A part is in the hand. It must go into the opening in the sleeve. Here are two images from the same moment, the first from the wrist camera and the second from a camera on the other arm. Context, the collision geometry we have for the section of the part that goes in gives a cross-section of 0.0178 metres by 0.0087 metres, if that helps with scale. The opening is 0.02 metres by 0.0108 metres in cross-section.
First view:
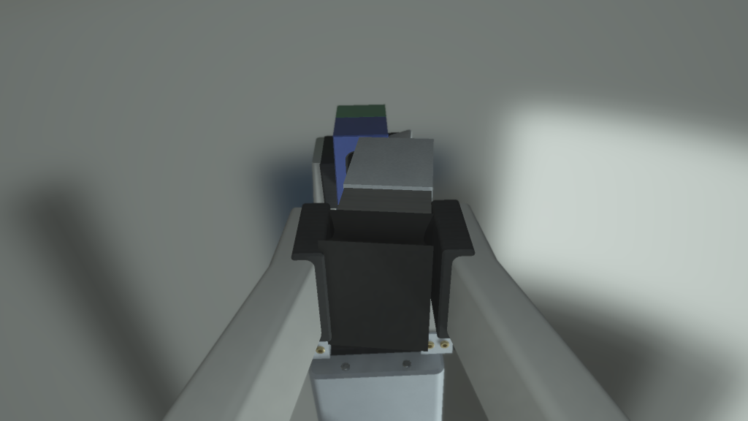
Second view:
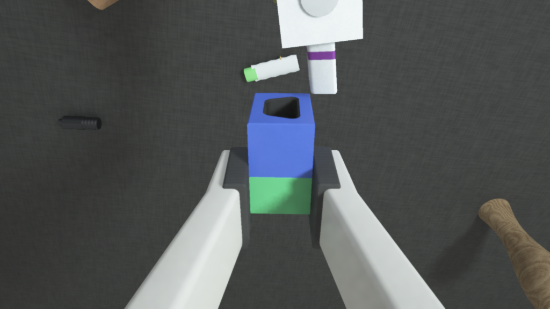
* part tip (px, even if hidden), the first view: (399, 151)
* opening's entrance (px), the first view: (361, 171)
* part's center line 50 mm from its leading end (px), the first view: (387, 225)
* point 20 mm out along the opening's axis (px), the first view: (361, 197)
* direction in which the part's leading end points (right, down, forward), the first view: [0.11, -0.53, 0.84]
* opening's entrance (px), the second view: (281, 106)
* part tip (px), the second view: (322, 87)
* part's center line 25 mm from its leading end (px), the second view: (317, 13)
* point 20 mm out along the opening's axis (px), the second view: (282, 46)
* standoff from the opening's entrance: 0.004 m
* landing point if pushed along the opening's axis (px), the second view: (321, 97)
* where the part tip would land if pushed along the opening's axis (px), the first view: (399, 146)
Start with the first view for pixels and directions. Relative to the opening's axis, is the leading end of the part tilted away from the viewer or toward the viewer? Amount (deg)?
0°
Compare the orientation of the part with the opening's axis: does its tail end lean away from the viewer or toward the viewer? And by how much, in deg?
0°
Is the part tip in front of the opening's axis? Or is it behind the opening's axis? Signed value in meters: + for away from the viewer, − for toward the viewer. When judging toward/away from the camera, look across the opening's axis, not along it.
-0.009
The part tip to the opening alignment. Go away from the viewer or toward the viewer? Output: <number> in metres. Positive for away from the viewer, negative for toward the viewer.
0.009
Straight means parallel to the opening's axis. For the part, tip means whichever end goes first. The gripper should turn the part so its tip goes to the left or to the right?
So the tip goes to the left.
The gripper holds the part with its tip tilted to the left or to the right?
The tip is tilted to the right.
